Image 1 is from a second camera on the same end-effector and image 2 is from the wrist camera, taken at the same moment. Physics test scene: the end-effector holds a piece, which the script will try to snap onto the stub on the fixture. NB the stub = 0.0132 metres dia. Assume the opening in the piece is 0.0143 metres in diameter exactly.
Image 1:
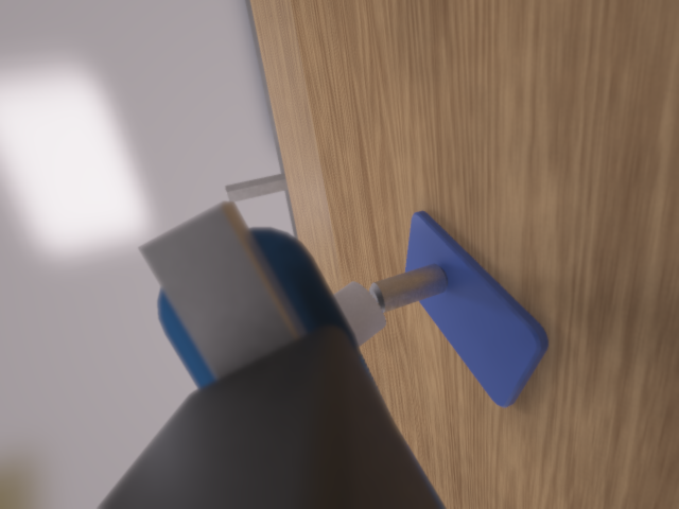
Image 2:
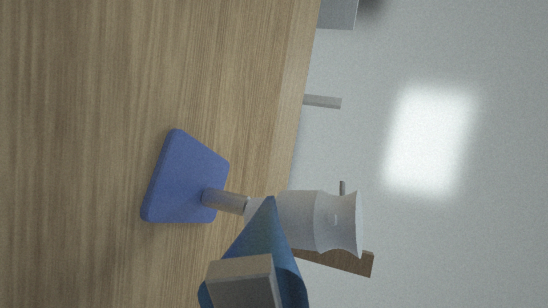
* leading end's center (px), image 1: (368, 304)
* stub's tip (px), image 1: (373, 299)
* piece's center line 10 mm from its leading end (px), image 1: (348, 318)
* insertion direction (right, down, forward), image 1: [0.93, -0.27, 0.25]
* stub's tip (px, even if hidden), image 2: (249, 207)
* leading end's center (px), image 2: (253, 215)
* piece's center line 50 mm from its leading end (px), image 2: (335, 221)
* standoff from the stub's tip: 4.8 mm
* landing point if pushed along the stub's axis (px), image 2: (245, 213)
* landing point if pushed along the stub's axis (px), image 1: (379, 300)
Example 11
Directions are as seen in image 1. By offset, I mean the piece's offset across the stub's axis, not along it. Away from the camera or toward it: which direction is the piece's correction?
Away from the camera.
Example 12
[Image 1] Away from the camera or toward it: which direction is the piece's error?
Toward the camera.
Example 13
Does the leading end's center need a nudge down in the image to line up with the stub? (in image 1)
no
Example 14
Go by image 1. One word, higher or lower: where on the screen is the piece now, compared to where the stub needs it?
lower
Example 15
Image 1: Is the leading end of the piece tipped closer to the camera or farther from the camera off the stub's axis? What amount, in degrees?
farther, 2°
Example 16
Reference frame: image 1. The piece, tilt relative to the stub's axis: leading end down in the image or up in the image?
up
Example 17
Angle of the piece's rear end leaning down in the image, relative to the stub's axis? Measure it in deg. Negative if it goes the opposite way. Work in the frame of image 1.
17
